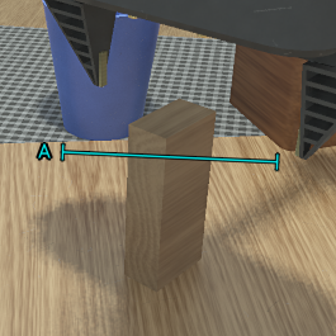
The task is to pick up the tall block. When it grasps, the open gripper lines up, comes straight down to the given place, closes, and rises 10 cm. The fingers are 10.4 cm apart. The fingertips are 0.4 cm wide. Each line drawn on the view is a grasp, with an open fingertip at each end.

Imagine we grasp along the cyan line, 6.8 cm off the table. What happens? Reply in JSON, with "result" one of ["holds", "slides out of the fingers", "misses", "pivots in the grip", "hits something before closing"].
{"result": "holds"}
